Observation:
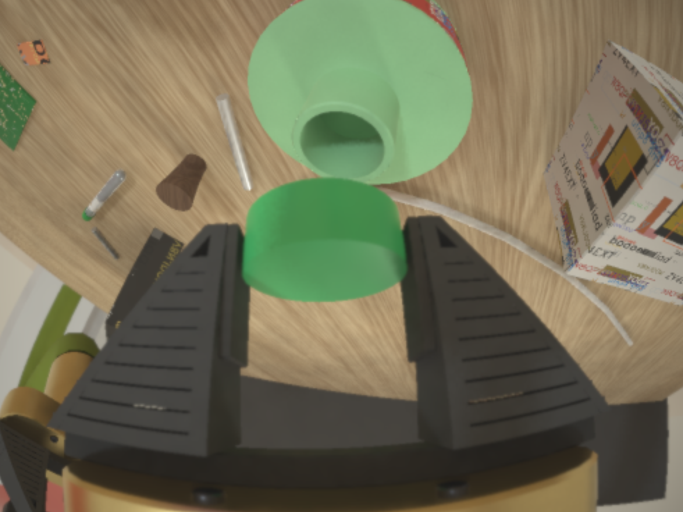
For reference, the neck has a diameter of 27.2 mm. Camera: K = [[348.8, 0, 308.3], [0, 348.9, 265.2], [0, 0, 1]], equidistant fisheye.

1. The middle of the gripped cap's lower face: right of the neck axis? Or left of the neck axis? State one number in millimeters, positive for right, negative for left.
1
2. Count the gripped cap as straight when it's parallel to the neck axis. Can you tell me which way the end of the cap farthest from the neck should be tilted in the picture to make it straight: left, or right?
Left
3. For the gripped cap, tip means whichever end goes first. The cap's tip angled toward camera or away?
toward
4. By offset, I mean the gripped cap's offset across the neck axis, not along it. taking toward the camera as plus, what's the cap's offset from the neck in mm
-2 mm
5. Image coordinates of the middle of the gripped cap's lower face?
(322, 223)
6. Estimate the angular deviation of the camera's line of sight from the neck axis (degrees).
40°
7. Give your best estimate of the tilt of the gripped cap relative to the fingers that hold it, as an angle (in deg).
0°
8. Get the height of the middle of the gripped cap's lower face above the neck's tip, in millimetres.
24 mm
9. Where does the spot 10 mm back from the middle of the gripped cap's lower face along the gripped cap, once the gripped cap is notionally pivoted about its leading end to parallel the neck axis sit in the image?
(311, 261)
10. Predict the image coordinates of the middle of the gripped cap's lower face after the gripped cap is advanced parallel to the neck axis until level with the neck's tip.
(344, 153)
